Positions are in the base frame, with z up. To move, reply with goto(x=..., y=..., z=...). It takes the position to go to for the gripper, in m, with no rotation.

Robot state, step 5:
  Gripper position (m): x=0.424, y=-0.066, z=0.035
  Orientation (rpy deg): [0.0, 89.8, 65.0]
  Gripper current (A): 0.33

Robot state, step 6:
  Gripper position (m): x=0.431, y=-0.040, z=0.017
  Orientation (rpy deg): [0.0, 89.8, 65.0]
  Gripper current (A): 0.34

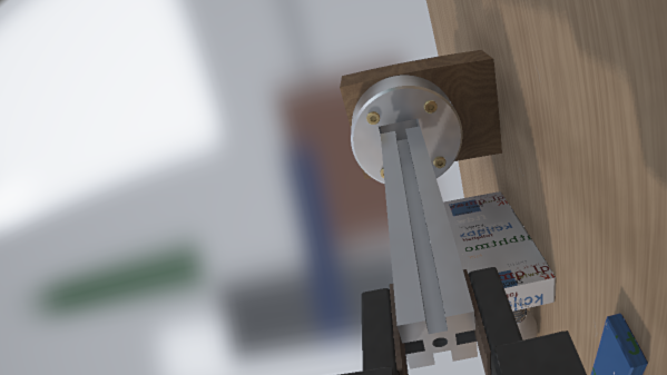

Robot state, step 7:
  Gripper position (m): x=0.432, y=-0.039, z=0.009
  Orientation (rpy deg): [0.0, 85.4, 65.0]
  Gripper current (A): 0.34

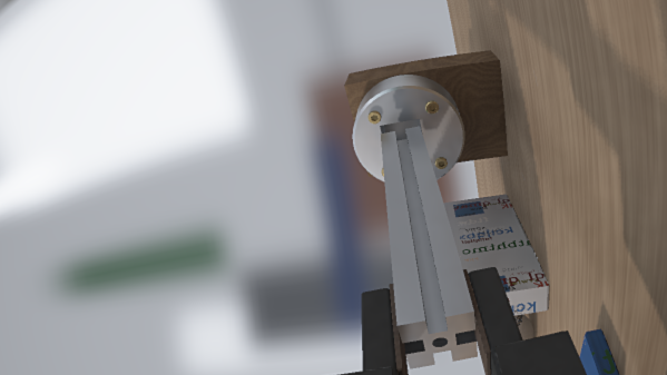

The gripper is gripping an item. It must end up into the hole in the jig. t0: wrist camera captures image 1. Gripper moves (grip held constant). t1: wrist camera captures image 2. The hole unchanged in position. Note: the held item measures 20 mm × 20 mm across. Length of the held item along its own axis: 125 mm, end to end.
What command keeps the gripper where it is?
goto(x=0.432, y=-0.039, z=0.009)
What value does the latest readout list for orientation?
[0.0, 85.4, 65.0]
